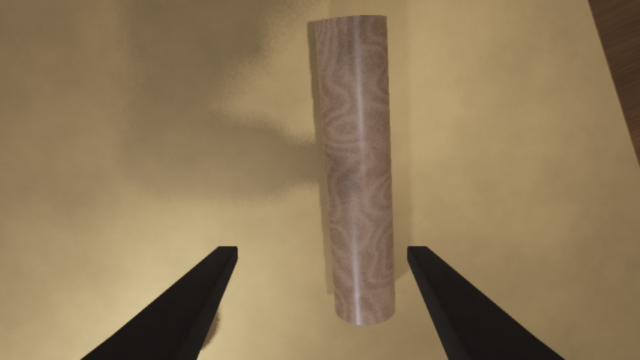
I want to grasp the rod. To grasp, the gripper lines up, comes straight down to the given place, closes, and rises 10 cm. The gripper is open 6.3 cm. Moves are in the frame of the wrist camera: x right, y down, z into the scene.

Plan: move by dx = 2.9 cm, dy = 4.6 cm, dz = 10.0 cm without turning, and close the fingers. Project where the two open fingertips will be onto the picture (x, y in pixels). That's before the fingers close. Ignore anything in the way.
[317, 298] and [420, 298]

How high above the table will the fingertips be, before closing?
3.4 cm

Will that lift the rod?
No
